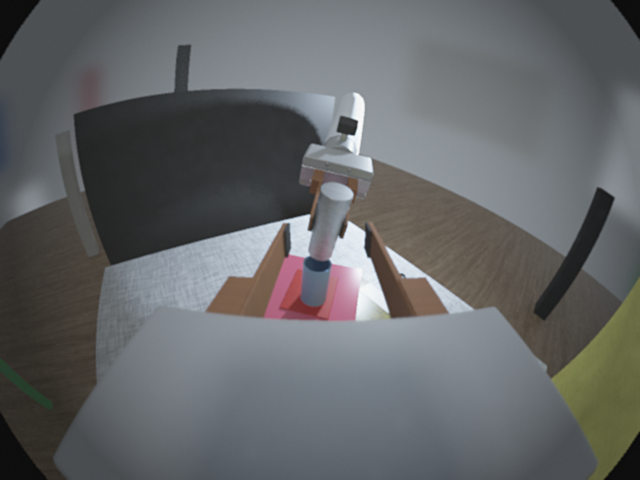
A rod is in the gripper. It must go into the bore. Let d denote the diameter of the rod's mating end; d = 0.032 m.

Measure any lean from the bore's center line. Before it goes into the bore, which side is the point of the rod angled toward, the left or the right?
It's angled toward the left.
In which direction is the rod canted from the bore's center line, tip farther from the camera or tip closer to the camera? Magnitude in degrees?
farther, 10.7°
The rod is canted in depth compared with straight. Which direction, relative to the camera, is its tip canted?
Away from the camera
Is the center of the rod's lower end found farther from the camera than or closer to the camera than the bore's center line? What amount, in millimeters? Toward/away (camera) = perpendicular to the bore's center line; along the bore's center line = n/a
farther, 6.3 mm
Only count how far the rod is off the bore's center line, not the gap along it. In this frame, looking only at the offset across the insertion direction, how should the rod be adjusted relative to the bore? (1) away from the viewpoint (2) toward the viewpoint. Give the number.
2
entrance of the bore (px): (317, 263)
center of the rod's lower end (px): (320, 251)
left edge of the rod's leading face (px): (308, 248)
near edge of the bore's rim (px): (316, 271)
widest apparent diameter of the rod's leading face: 25 px
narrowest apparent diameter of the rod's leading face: 18 px
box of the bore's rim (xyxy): [304, 255, 330, 271]
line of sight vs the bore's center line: 51.8°
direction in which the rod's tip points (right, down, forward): [-0.20, 0.72, 0.66]
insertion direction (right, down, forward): [-0.11, 0.85, 0.52]
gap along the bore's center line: 14.7 mm
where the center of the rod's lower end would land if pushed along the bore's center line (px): (319, 260)
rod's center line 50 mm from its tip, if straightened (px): (324, 215)
